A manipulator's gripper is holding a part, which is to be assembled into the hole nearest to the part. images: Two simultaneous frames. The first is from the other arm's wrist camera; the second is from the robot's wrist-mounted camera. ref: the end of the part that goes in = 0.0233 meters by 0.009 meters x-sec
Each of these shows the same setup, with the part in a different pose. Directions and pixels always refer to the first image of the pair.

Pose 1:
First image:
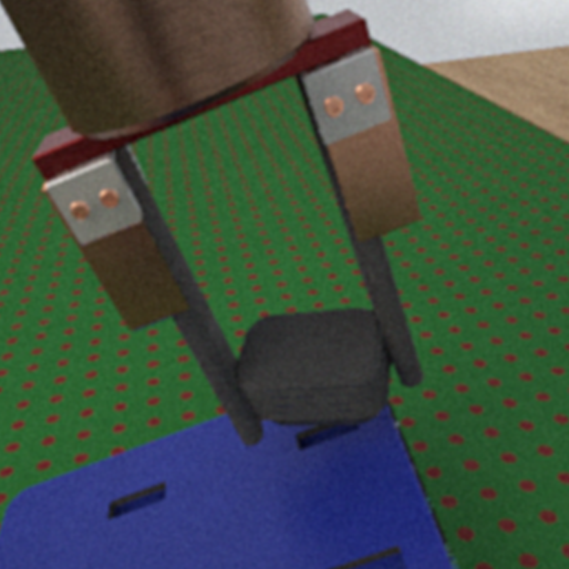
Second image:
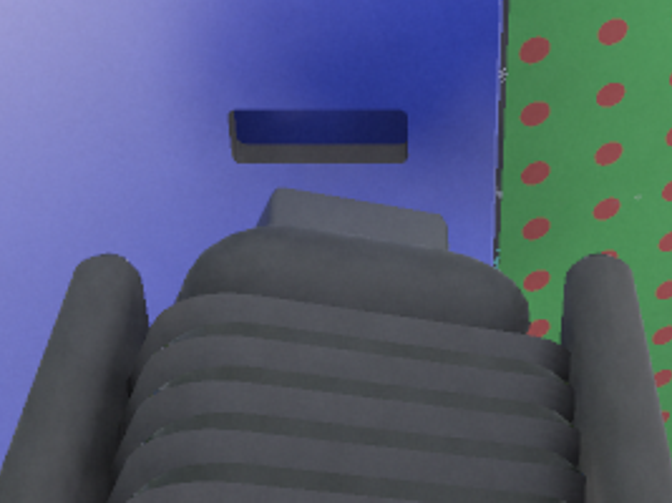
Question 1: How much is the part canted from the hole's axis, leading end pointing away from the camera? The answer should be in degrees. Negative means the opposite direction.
10
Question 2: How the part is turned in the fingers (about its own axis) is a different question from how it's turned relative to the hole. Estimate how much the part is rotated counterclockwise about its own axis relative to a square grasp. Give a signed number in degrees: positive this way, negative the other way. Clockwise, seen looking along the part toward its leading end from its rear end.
-21
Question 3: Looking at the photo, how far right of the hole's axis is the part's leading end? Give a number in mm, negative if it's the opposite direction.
4.6

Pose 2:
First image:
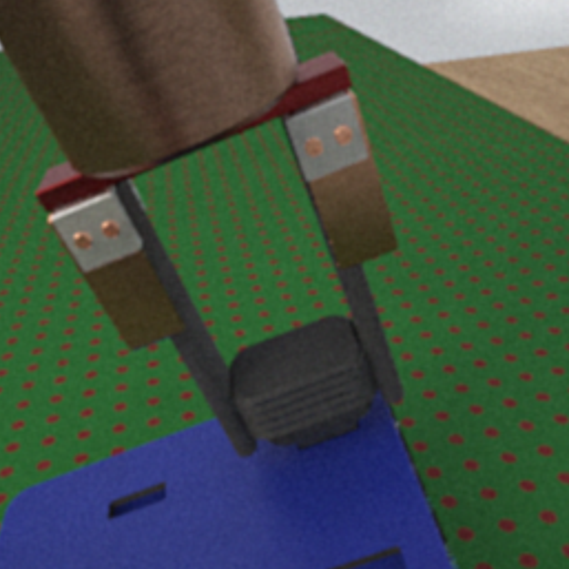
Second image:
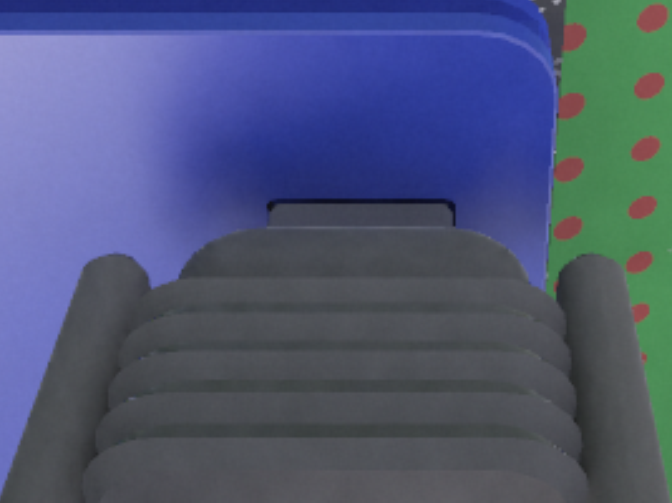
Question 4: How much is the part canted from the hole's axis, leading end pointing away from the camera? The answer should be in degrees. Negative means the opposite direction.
0
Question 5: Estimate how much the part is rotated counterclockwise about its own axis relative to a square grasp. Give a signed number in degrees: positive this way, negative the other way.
0
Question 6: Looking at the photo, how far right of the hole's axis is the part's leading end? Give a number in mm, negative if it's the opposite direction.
0.0

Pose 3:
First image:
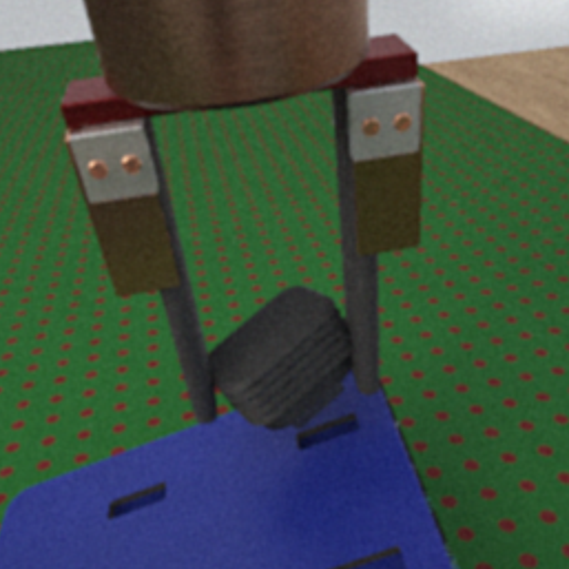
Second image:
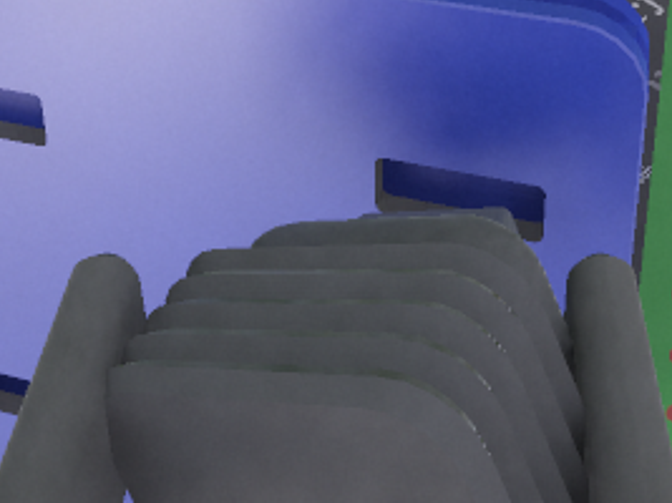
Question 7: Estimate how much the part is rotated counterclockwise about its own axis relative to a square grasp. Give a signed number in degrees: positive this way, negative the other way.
23
